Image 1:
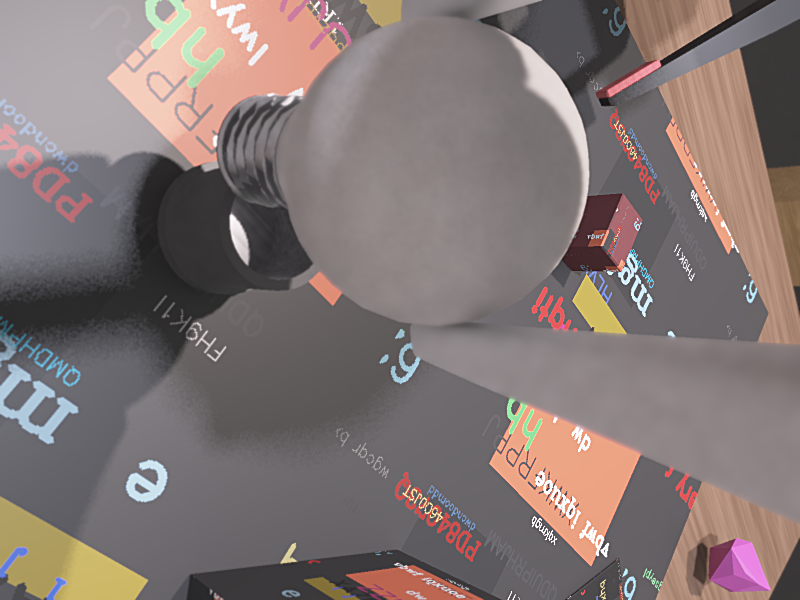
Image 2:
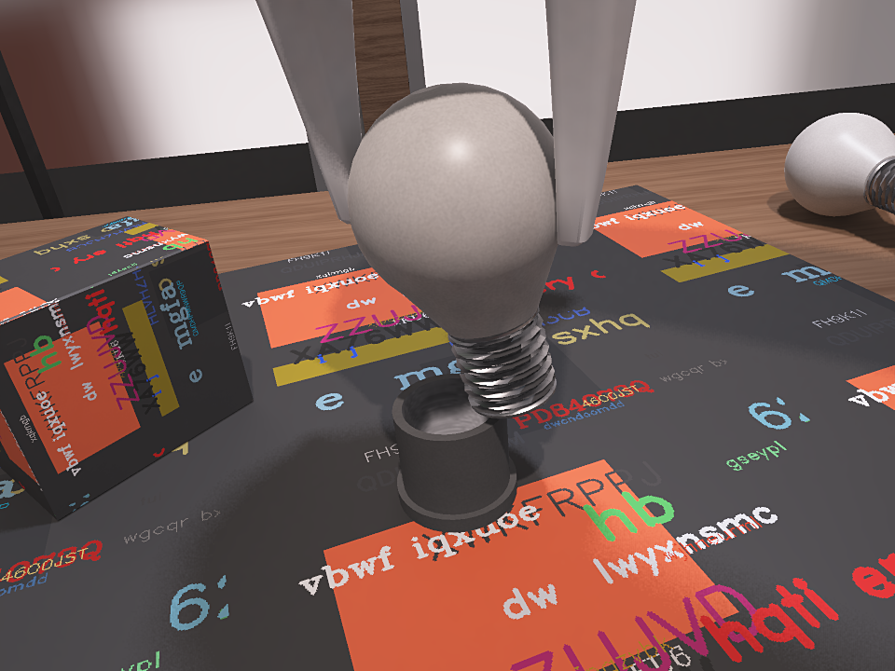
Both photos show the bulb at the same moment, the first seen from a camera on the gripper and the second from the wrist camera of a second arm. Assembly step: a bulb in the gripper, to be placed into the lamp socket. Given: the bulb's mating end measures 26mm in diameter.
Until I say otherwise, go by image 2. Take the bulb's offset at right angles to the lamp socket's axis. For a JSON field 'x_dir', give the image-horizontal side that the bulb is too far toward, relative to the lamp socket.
right

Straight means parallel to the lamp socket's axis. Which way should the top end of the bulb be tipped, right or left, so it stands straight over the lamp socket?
It should be tipped right.

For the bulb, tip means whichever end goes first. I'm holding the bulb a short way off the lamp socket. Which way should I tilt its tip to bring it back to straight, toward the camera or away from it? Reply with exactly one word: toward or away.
away

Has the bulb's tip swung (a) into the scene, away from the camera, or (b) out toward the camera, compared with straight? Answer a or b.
b

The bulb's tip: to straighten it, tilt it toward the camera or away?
Away, by 3°.

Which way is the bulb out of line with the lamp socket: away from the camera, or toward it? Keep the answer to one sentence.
It is out of line toward the camera.
